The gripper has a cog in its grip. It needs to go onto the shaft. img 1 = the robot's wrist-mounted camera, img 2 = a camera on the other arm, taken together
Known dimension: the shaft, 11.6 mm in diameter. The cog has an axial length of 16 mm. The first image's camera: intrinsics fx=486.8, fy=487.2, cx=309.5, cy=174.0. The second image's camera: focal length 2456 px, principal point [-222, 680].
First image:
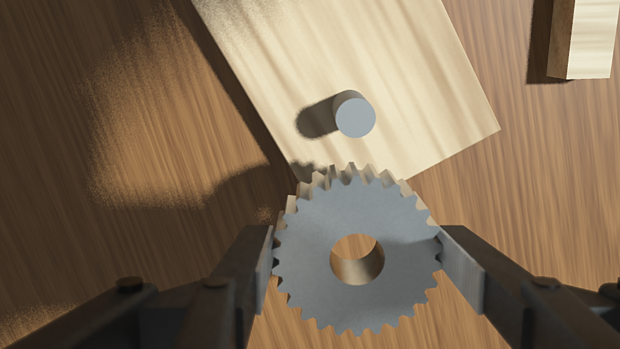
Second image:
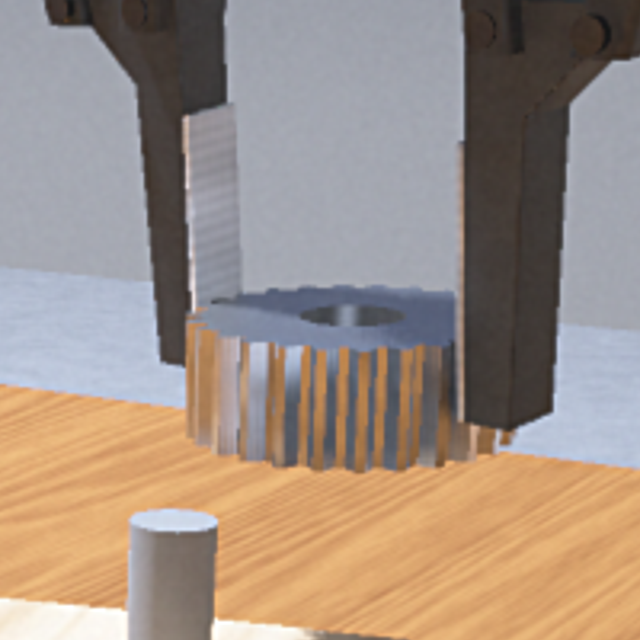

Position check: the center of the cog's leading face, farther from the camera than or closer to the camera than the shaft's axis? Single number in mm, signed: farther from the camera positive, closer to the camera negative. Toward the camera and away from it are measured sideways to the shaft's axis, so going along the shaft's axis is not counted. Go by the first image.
32
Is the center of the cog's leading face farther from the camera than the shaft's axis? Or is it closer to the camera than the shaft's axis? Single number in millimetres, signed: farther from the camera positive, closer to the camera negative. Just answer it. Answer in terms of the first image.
32
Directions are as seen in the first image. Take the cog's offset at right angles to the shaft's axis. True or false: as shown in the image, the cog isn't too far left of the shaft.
False
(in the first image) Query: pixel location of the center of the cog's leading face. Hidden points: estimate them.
[351, 236]
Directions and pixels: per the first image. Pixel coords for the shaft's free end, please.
[355, 118]
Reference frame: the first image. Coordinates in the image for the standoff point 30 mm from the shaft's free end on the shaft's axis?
[367, 139]
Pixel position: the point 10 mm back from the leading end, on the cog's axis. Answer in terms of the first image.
[355, 250]
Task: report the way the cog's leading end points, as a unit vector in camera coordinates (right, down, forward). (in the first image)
[0.00, -0.24, 0.97]
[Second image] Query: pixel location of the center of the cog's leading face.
[348, 431]
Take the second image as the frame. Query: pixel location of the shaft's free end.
[173, 520]
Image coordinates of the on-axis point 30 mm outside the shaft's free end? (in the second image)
[182, 294]
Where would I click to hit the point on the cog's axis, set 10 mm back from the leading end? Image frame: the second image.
[350, 360]
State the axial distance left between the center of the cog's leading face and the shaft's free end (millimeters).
7
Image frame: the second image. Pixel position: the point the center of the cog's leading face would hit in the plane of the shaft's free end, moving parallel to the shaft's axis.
[345, 480]
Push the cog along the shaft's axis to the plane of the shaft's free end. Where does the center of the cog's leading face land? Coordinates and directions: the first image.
[350, 227]
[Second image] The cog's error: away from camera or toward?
Away from the camera.
